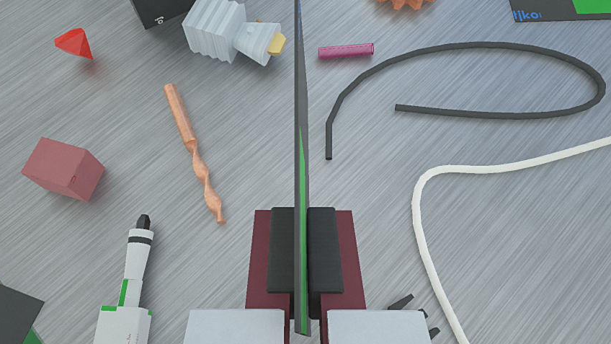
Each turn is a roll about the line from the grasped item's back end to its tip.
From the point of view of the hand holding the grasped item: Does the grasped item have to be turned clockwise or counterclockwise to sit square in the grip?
Clockwise
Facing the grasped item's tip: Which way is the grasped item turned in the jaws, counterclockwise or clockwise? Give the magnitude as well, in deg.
Clockwise, 4 degrees
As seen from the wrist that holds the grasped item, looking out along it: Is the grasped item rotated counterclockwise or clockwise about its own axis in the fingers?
Counterclockwise
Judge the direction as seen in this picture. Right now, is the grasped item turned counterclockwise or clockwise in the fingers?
Counterclockwise
